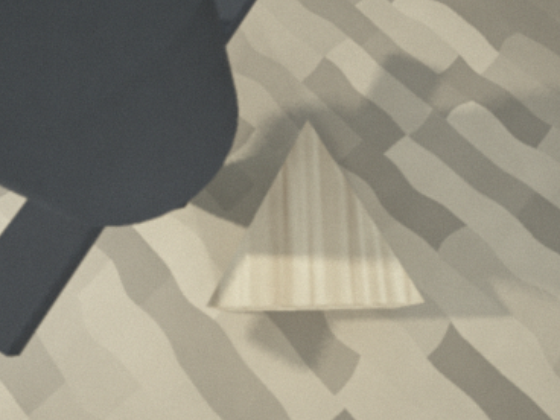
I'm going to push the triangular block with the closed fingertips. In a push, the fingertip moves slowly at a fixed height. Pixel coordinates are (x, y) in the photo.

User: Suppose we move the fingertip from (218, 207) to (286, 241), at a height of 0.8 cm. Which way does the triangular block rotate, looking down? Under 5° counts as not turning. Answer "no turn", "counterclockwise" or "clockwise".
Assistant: no turn
